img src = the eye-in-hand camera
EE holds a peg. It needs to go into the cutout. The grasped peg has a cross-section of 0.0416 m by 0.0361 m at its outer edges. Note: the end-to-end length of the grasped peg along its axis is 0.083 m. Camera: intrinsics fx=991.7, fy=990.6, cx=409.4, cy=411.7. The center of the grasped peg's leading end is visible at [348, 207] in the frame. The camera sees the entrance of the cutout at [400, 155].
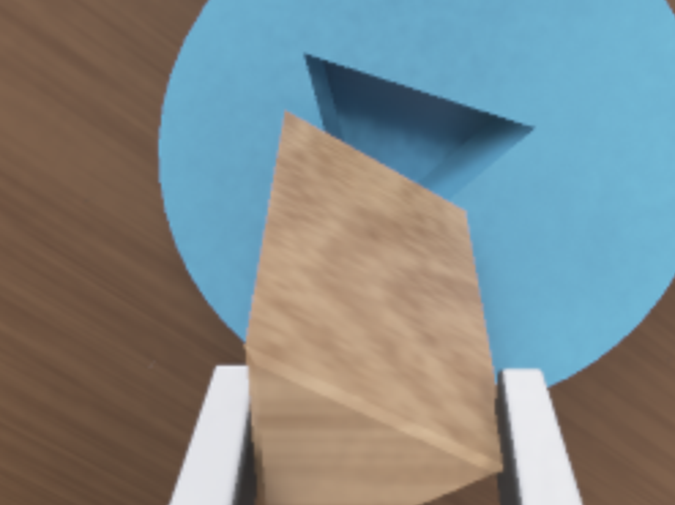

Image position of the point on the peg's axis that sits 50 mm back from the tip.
[344, 342]
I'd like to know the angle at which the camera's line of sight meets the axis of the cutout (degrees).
21 degrees
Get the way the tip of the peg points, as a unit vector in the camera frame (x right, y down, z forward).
[-0.04, -0.61, 0.79]
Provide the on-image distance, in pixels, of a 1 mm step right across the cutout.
4.9
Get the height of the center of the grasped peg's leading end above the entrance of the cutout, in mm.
2.9 mm
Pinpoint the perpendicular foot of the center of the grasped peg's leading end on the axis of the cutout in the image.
[400, 161]
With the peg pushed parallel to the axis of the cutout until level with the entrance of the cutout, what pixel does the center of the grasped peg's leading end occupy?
[349, 201]
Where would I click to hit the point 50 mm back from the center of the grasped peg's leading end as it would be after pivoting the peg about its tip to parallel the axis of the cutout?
[334, 333]
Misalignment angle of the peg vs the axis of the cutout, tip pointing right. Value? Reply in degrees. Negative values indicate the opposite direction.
-2
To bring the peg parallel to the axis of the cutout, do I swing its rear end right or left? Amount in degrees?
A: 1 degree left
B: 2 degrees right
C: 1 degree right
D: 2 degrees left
D
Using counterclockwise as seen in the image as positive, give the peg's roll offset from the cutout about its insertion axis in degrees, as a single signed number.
-14
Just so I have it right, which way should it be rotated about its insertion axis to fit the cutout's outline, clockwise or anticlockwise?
Anticlockwise
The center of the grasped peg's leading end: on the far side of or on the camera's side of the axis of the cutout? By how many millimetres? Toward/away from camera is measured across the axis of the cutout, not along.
Far side, 10.7 mm
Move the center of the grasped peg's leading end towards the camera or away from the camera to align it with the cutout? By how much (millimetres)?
Towards, 10.7 mm
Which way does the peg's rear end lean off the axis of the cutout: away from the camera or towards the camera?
Away
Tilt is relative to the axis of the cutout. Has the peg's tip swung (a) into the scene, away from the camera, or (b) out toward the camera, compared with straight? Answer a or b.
b
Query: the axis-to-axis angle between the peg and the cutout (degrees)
3 degrees
